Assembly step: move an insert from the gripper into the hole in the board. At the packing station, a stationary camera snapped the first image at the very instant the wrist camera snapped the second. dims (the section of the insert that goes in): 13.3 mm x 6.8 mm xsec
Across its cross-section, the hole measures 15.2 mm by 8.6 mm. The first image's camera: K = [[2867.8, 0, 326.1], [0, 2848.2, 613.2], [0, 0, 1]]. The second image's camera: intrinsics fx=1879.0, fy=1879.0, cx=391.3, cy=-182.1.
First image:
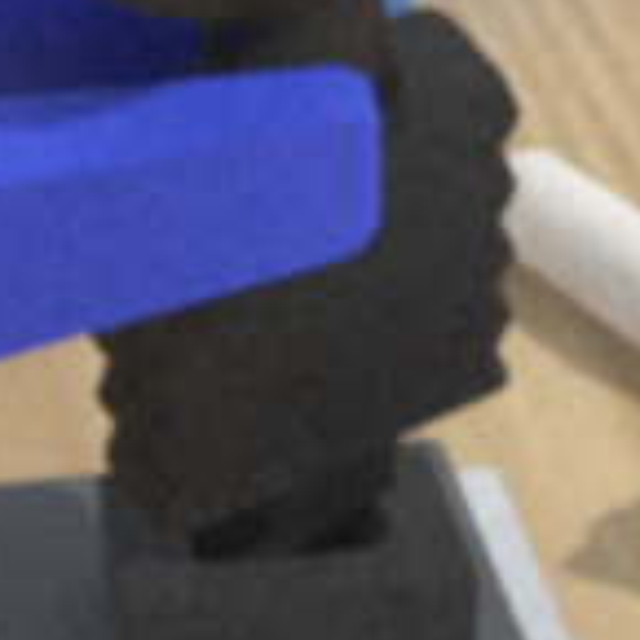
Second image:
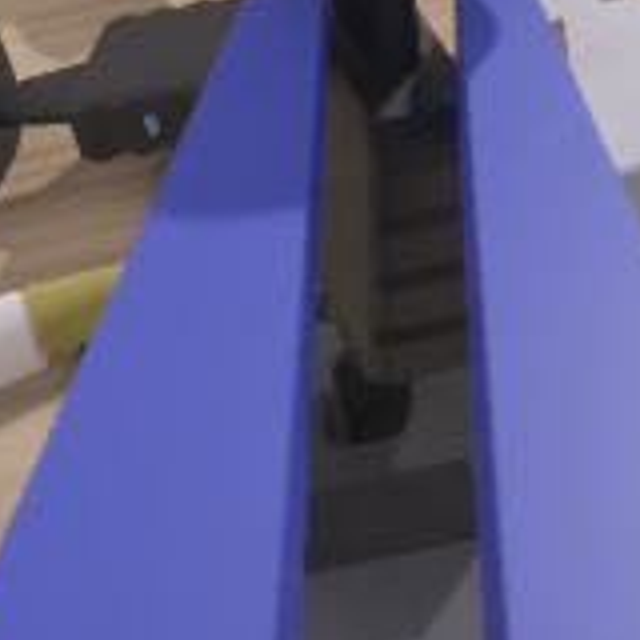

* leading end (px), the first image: (311, 492)
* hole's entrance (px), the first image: (282, 522)
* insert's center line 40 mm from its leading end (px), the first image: (295, 97)
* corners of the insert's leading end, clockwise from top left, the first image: (220, 498), (360, 434), (403, 486), (261, 551)
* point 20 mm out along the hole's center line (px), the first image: (278, 300)
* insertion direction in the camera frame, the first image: [0.01, 0.82, 0.58]
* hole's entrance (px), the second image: (368, 390)
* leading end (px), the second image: (376, 345)
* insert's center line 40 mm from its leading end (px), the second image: (375, 18)
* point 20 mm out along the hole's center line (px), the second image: (316, 234)
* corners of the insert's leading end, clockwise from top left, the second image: (328, 314), (385, 301), (427, 377), (368, 392)
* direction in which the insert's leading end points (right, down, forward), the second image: [0.00, 0.90, 0.43]
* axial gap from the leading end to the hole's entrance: 3.8 mm
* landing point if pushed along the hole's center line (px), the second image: (386, 374)
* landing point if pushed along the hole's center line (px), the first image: (312, 533)
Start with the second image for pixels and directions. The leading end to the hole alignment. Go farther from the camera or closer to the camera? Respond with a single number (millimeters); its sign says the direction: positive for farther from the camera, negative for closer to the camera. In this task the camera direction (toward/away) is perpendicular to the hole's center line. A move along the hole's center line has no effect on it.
-1.5
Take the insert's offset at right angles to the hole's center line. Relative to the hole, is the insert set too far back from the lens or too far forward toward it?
Too far back from the lens, 1.5 mm.
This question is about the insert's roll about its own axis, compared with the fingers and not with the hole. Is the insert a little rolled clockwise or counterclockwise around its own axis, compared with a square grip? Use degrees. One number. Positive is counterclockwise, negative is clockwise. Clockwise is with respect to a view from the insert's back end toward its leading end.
+20.1
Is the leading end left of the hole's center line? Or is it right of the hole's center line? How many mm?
right, 2.3 mm
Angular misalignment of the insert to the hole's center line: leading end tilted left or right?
left
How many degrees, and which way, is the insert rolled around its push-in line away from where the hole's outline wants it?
20.1° counterclockwise.
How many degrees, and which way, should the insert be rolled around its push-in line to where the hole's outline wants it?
20.1° clockwise.
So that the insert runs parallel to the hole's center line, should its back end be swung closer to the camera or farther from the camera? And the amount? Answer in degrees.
farther, 7.2°
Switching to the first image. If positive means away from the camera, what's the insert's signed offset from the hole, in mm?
-1.6 mm
